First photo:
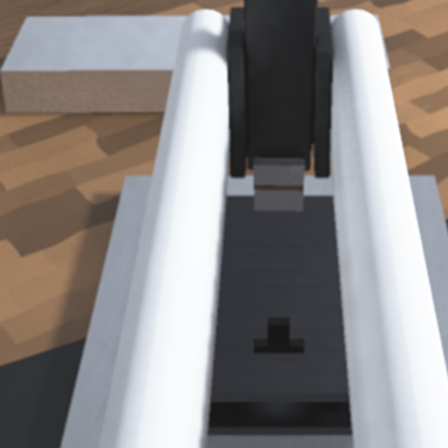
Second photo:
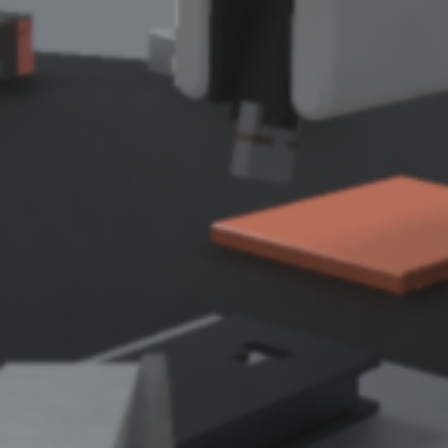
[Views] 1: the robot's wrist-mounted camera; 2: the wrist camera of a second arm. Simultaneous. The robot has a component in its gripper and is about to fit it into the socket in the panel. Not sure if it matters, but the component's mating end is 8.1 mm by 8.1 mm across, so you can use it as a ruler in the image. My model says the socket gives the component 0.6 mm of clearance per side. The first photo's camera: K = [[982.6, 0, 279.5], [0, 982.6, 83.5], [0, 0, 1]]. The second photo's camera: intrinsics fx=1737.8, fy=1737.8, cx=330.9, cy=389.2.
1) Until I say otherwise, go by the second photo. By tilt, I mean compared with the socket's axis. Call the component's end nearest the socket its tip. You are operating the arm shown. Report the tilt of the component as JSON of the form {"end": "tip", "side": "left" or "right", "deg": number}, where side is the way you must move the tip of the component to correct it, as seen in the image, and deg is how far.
{"end": "tip", "side": "right", "deg": 8}
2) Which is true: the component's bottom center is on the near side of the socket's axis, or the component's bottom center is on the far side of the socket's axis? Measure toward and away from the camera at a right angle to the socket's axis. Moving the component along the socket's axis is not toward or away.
Near side
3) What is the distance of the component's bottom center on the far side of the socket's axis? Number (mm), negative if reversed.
-2
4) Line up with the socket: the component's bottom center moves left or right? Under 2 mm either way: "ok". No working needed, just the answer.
ok
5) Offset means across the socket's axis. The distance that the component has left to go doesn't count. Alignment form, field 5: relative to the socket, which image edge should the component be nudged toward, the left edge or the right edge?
Right edge
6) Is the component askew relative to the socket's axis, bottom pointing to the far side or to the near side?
Near side
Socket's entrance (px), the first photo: (278, 335)
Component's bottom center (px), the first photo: (278, 193)
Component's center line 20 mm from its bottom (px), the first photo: (279, 107)
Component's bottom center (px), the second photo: (253, 177)
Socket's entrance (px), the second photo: (257, 353)
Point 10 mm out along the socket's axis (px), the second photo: (259, 295)
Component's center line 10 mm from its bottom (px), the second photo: (264, 113)
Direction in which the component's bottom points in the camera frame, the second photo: [-0.17, 0.97, 0.15]
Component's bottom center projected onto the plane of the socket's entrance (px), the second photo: (247, 357)
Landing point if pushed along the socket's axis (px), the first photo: (279, 325)
